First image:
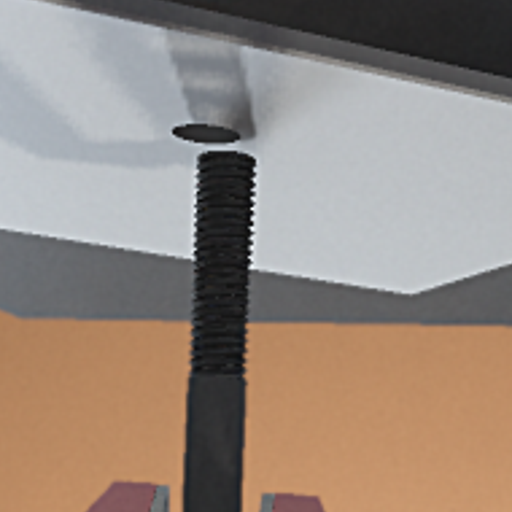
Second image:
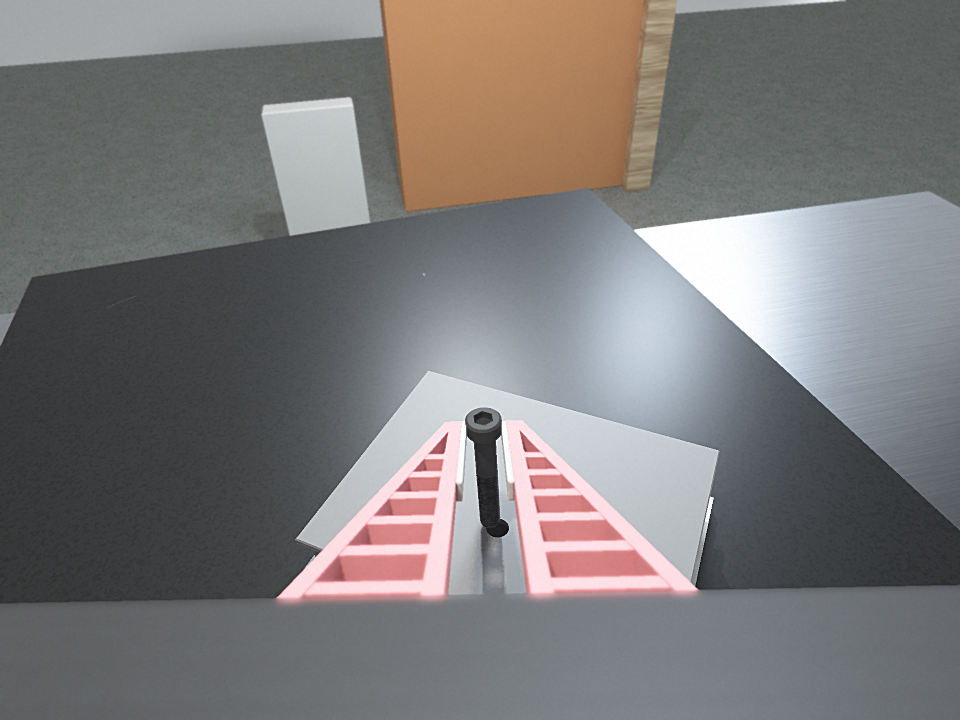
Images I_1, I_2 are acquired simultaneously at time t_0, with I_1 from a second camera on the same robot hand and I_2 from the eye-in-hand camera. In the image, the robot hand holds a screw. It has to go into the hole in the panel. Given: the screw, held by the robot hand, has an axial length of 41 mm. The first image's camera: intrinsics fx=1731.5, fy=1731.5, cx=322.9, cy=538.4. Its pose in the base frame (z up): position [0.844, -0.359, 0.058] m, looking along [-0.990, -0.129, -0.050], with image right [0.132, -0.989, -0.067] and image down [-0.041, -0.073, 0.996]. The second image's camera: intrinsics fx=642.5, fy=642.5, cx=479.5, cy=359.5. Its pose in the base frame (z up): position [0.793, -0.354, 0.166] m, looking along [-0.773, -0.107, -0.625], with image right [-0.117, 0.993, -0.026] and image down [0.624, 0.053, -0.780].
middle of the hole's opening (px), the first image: (206, 134)
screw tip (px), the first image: (226, 158)
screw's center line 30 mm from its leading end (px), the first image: (213, 464)
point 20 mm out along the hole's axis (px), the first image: (191, 339)
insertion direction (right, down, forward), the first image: [0.07, -1.00, 0.05]
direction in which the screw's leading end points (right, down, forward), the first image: [0.04, -1.00, 0.05]
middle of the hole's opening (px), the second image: (497, 527)
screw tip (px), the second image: (490, 520)
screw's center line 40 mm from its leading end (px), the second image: (483, 421)
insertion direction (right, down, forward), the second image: [0.03, 0.78, 0.63]
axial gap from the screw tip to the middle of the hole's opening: 2 mm
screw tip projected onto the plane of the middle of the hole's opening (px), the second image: (490, 524)
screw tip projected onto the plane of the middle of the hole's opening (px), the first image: (228, 139)
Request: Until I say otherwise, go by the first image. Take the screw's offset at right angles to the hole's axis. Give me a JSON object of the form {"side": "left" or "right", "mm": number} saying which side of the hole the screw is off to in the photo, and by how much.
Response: {"side": "right", "mm": 2}
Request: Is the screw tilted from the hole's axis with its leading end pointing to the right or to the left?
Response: left
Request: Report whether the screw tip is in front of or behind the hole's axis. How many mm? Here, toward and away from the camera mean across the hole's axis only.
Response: behind, 1 mm
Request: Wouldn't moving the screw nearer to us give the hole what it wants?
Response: Yes
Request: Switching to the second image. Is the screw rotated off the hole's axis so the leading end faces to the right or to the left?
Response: right
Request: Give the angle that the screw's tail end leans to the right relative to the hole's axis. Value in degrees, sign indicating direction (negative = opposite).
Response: -1.6
